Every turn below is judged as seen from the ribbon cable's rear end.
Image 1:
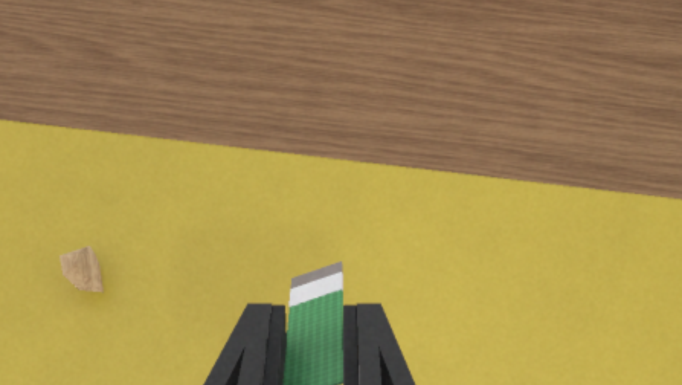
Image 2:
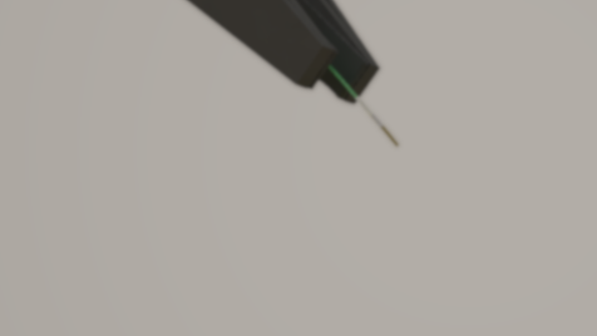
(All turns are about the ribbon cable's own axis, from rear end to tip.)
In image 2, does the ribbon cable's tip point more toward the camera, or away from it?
Toward
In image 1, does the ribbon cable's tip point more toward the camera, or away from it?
Away
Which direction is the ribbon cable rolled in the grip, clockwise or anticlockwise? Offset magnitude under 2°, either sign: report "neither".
Anticlockwise
